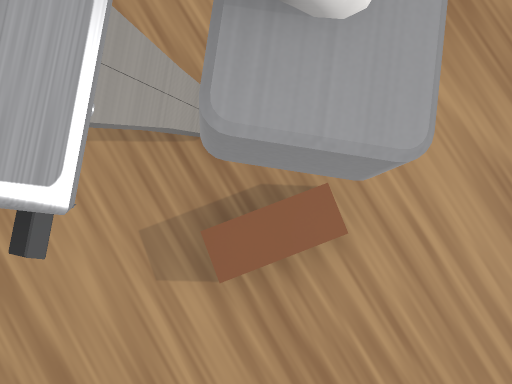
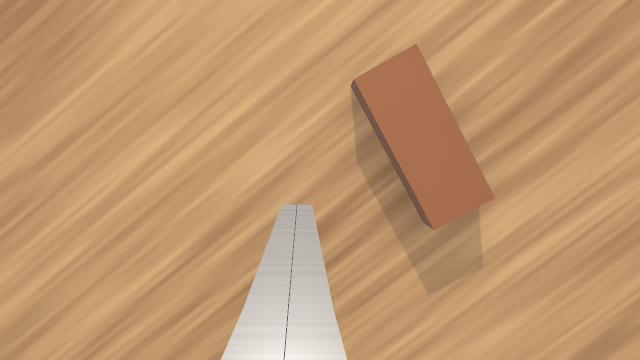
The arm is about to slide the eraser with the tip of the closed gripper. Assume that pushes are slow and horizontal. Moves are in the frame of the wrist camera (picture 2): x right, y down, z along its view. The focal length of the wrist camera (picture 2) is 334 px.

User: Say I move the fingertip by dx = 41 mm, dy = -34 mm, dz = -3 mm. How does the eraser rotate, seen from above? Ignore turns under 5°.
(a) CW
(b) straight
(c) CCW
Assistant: a

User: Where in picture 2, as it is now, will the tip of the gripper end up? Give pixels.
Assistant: (431, 97)
